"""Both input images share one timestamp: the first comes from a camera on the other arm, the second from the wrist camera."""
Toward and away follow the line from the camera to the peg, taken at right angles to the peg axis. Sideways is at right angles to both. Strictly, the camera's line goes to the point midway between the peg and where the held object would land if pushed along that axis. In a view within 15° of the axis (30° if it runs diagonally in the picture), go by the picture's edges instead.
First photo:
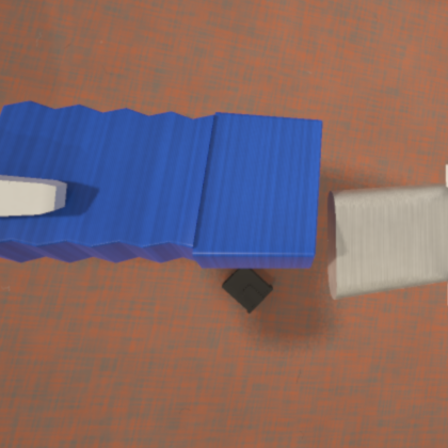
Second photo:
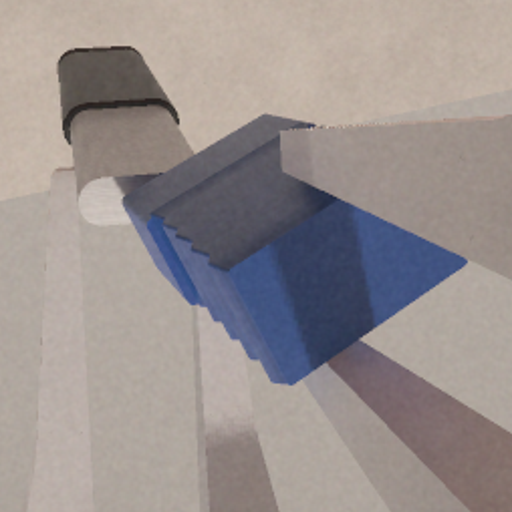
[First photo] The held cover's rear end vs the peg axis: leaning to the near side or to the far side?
far side
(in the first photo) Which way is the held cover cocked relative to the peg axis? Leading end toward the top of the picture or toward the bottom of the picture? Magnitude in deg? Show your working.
Leading end at (316, 193)
30 mm back along its center line: (165, 187)
If it were straight, that would be at (161, 205)
The difference has a component of 18.4 px toward the top of the picture
At about 5.08 px/mm, that's 18.4 / 5.08 = 3.6 mm
Its rear end leans asin(3.6 / 30) = 7° that way, so its leading end points toward the bottom of the picture
Final answer: down, 7°
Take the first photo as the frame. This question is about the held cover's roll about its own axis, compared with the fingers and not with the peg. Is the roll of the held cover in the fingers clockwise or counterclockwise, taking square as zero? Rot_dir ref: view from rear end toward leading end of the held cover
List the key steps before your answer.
Across its leading end, its midline runs from (312, 263) to (320, 131)
Square in the fingers, that would run from (311, 261) to (322, 126)
So it's rolled about 25° counterclockwise
Final answer: counterclockwise
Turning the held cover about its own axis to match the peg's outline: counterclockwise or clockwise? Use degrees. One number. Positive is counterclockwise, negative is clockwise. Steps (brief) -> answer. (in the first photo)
Across its leading end, its midline runs from (312, 263) to (320, 131)
Matched to the peg, that would run from (311, 261) to (322, 126)
So it's rolled about 25° counterclockwise
Final answer: -25
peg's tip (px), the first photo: (331, 244)
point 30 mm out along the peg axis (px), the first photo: (178, 262)
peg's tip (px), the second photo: (147, 198)
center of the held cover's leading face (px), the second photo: (214, 190)
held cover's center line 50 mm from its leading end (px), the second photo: (325, 251)
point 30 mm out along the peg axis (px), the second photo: (170, 263)
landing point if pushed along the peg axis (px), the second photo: (211, 185)
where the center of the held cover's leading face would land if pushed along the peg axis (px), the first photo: (329, 192)
